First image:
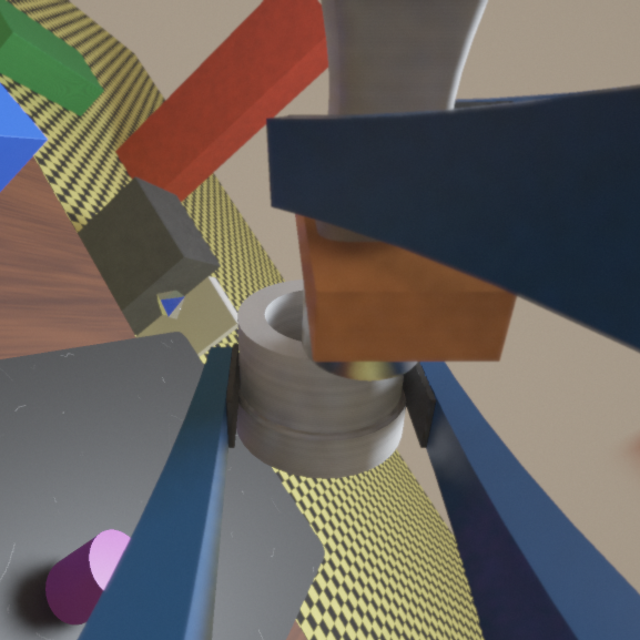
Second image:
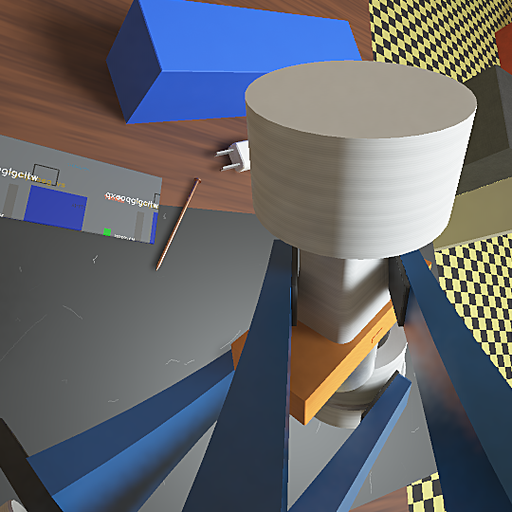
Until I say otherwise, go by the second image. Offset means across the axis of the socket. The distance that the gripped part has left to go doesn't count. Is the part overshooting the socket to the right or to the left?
left
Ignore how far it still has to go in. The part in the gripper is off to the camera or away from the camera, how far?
To the camera, 16.2 mm.
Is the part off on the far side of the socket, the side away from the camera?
No
